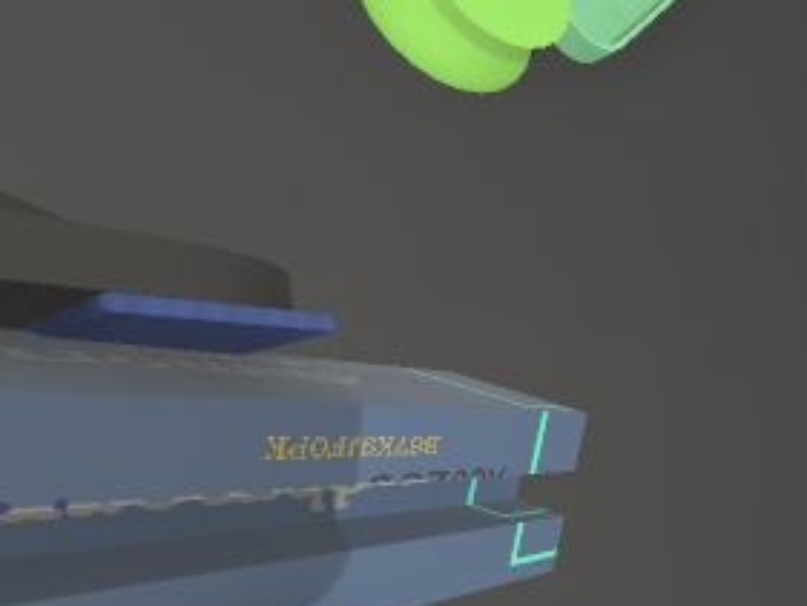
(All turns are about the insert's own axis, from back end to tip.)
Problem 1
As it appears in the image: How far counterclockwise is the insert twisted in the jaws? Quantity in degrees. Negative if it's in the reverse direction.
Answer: -19
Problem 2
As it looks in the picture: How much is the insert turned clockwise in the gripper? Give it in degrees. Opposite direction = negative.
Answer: 19
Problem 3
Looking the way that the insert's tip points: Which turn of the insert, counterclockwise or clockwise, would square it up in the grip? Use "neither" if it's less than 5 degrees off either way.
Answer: Counterclockwise
